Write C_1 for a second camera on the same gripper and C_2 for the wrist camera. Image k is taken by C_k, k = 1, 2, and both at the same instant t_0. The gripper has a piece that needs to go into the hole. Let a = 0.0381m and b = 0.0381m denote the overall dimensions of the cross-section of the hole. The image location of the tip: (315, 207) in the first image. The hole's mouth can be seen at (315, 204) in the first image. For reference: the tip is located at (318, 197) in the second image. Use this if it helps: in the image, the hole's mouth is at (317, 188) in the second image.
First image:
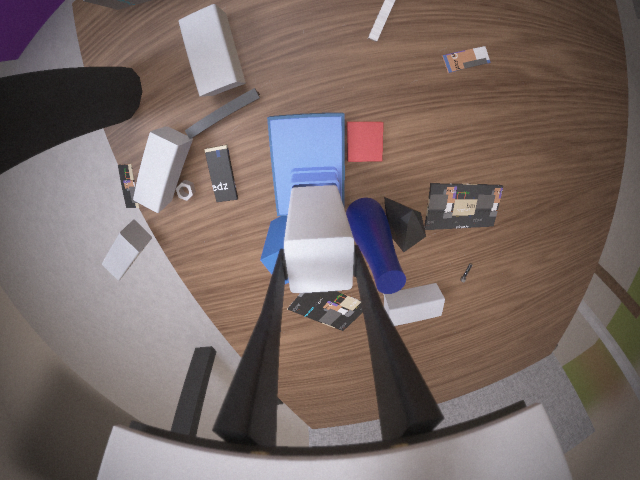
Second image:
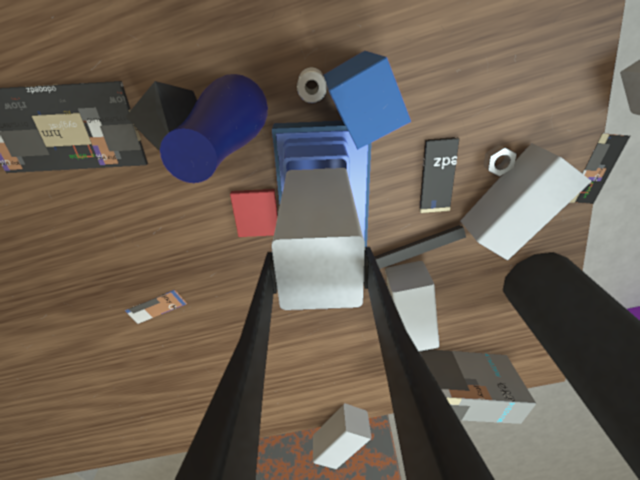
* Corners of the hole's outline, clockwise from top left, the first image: (291, 184), (337, 182), (337, 223), (295, 225)
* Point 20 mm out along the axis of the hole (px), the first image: (315, 214)
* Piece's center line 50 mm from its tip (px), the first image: (317, 238)
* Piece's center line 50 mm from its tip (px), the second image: (318, 238)
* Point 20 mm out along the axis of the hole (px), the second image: (318, 201)
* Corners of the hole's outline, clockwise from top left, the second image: (285, 160), (346, 158), (346, 213), (290, 215)
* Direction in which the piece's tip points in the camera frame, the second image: [-0.01, -0.52, 0.86]
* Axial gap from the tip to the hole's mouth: 10.5 mm
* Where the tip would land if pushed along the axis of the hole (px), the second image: (317, 190)
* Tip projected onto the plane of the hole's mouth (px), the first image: (315, 202)
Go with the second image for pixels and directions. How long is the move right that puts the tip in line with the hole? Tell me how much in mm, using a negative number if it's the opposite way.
-0.1
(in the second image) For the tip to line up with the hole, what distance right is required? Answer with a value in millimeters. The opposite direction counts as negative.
-0.1
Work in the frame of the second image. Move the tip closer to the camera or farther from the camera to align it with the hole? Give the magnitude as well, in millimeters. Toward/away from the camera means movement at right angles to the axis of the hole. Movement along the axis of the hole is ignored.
Closer, 1.8 mm
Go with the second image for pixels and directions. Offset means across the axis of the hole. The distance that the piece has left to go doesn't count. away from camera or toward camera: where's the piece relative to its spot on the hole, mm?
away from camera, 1.8 mm
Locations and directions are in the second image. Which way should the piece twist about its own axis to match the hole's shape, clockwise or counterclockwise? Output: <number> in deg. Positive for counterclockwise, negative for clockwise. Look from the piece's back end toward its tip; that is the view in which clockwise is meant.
-0.4
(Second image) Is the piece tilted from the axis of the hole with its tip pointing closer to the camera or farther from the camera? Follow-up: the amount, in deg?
Farther, 0.1°
